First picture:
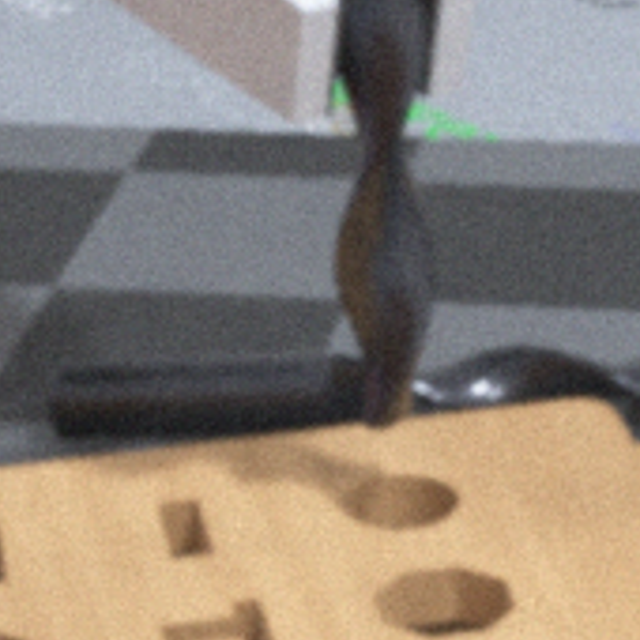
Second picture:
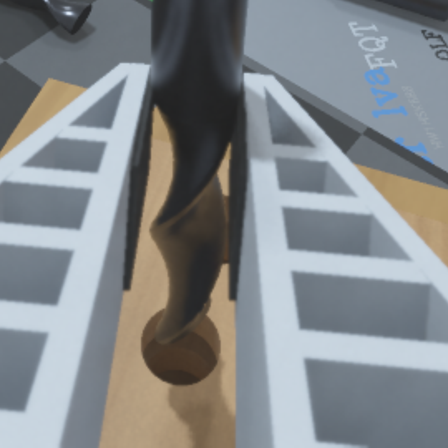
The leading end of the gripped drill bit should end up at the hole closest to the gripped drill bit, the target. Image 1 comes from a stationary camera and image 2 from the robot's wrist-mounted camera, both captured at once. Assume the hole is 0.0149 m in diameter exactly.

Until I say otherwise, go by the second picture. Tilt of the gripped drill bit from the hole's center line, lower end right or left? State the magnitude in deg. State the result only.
Right, 1°
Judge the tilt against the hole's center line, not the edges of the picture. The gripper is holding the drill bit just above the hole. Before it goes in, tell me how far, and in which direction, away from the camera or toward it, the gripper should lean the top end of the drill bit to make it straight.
3 degrees, away from the camera
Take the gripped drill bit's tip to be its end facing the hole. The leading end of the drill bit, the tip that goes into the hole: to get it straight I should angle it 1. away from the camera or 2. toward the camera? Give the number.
2
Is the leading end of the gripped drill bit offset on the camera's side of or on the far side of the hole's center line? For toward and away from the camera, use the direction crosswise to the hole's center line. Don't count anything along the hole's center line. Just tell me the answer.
Camera's side
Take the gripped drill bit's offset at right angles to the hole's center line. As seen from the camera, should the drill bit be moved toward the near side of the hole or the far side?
far
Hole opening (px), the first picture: (401, 501)
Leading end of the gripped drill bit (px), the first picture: (389, 411)
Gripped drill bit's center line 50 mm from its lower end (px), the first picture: (374, 24)
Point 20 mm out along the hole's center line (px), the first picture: (396, 358)
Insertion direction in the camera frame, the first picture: [0.05, 0.88, 0.47]
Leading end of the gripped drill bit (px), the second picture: (183, 317)
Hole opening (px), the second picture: (180, 343)
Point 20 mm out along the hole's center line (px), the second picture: (186, 274)
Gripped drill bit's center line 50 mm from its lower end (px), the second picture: (193, 120)
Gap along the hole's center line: 11.7 mm
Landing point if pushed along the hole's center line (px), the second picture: (180, 356)
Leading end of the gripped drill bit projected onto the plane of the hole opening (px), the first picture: (392, 494)
